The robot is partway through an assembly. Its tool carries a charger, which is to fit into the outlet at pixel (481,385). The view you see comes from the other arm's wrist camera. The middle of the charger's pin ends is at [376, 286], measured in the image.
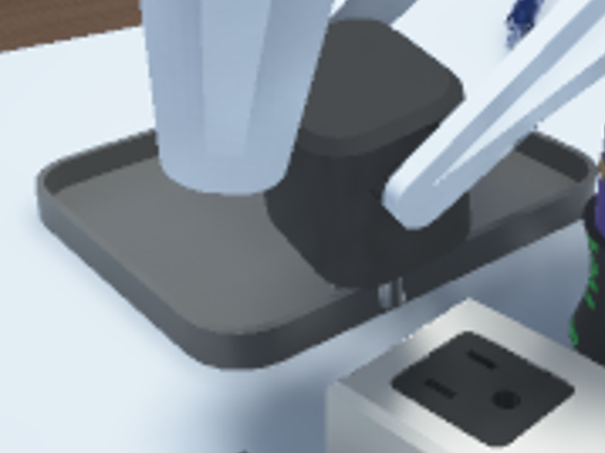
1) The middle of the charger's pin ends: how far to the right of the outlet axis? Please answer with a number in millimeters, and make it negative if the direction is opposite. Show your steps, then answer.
Tip at [376, 286], outlet at [481, 385]
Gap along the axis ≈ 12.7 mm
Pushed straight in, it lands at [375, 337]
Its miss has a component of 108.4 px to the left
Scale that way ≈ 5.02 px/mm
Offset = 108.4 / 5.02 = 21.6 mm
Answer: -21.6

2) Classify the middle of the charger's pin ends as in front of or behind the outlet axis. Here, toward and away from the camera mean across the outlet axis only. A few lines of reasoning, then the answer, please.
Tip at [376, 286], outlet at [481, 385]
Gap along the axis ≈ 12.7 mm
Pushed straight in, it lands at [375, 337]
Its miss has a component of 42.4 px away from the viewer
Scale that way ≈ 3.07 px/mm
Offset = 42.4 / 3.07 = 13.8 mm
Answer: Behind

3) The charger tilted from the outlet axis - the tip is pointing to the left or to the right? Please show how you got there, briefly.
Tip at [376, 286]
50 mm back along its center line: [349, 81]
If it were straight, that would be at [379, 54]
The difference has a component of 26.6 px to the left
At about 5.66 px/mm, that's 26.6 / 5.66 = 4.7 mm
Its rear end leans asin(4.7 / 50) = 5° that way, so its tip points to the right
Answer: Right

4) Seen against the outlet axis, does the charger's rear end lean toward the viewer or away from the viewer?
Toward

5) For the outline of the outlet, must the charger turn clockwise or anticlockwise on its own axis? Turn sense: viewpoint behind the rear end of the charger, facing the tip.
Anticlockwise

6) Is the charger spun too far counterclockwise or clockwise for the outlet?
Clockwise

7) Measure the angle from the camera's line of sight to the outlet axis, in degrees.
51°

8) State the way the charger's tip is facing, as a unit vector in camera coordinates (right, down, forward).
[0.13, 0.76, 0.64]

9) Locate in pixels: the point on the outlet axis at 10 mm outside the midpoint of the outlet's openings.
[484, 344]

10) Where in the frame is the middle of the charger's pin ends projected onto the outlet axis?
[485, 332]
